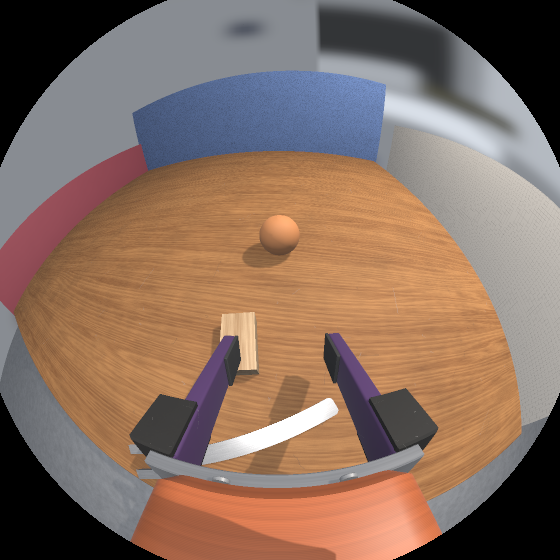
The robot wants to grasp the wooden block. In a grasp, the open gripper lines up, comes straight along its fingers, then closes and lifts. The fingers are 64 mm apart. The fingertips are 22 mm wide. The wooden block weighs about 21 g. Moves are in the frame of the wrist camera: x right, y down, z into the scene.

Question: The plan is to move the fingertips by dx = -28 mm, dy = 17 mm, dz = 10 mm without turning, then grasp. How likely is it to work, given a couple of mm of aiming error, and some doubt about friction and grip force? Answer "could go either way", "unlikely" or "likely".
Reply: likely
